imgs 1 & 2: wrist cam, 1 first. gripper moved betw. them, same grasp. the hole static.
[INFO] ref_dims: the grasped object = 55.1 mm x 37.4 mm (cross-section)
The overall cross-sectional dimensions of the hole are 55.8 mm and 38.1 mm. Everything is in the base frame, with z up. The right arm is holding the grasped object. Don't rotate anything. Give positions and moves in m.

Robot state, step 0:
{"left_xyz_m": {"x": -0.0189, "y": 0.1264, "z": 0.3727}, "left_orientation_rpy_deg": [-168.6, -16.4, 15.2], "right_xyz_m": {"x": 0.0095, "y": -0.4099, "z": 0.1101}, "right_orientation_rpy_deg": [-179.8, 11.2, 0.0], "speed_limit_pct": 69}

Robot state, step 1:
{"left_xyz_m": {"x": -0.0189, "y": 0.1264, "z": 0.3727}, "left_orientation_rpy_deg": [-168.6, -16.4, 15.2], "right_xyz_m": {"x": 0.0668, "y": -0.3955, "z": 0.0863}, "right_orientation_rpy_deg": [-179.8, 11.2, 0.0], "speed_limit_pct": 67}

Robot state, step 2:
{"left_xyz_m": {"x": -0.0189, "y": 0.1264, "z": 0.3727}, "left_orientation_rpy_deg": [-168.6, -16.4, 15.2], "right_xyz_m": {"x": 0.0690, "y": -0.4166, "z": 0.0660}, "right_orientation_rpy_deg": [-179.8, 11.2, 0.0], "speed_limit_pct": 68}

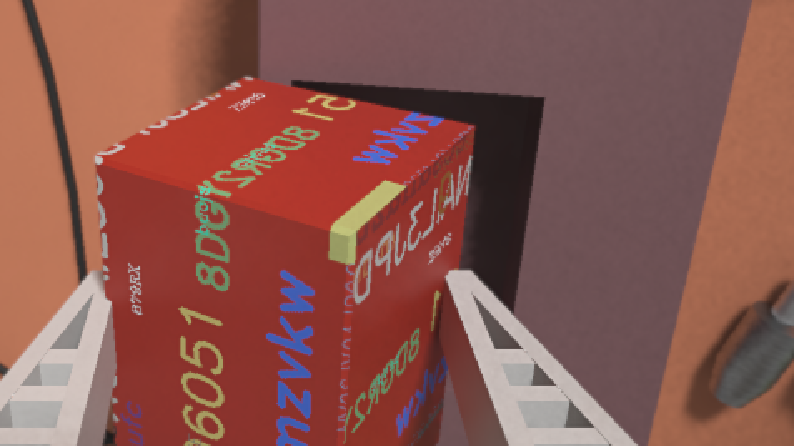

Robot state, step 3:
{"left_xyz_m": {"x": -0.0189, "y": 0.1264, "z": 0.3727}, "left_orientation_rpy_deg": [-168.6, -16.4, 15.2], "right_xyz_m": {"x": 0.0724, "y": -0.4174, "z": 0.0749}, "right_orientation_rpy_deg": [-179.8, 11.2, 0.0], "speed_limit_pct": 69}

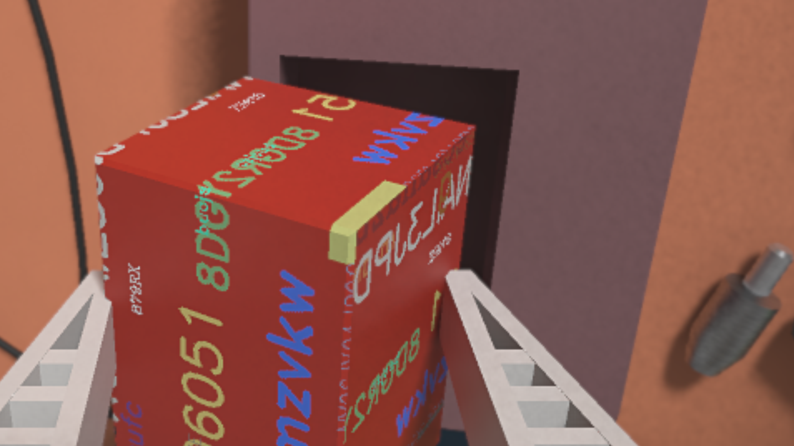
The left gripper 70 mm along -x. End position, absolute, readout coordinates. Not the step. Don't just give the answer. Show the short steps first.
Now at {"x": -0.0189, "y": 0.1264, "z": 0.3727}
Move by {"x": -0.0700, "y": 0.0000, "z": 0.0000}
x: -0.0189 - 0.0700 = -0.0889
y: 0.1264 + 0.0000 = 0.1264
z: 0.3727 + 0.0000 = 0.3727
Final answer: {"x": -0.0889, "y": 0.1264, "z": 0.3727}
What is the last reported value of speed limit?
69%
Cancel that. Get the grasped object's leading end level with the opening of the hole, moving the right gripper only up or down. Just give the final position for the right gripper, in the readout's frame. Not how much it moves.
{"x": 0.0724, "y": -0.4174, "z": 0.0591}
